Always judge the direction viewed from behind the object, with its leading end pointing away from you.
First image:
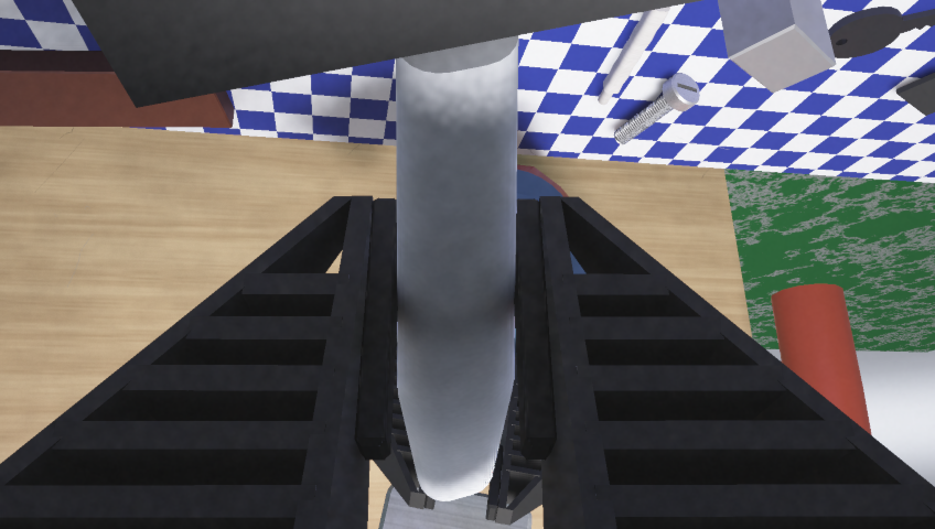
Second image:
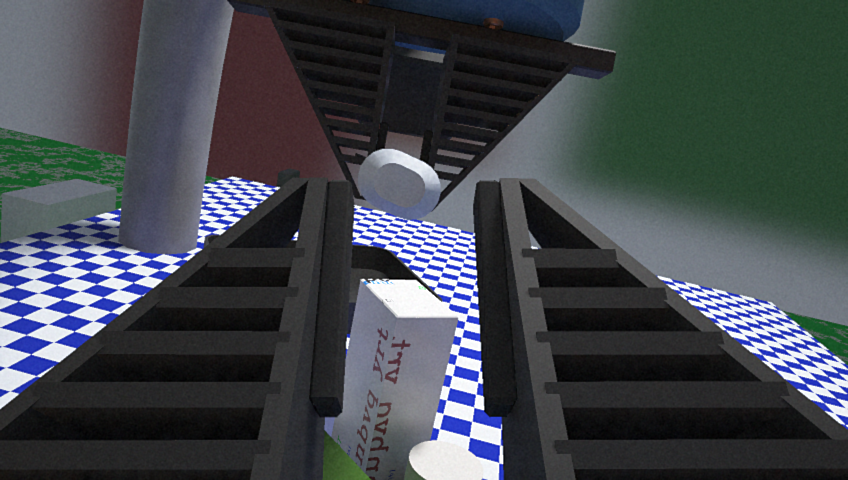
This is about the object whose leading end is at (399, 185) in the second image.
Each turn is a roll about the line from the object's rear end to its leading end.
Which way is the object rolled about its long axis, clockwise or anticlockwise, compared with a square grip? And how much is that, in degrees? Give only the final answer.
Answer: anticlockwise, 15.0 degrees
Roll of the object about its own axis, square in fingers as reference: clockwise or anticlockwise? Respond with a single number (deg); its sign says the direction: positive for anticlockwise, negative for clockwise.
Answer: 15.0
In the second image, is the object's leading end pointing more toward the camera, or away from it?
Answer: toward
